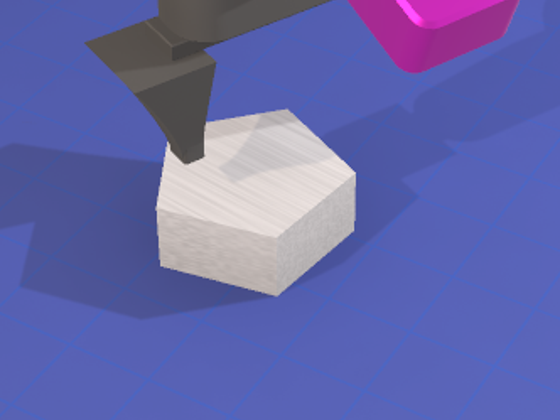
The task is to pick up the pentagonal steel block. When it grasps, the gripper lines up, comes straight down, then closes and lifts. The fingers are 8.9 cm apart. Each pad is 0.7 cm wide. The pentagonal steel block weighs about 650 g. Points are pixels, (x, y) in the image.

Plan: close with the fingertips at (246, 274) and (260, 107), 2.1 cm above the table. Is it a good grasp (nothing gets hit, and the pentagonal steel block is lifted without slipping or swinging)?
Yes.
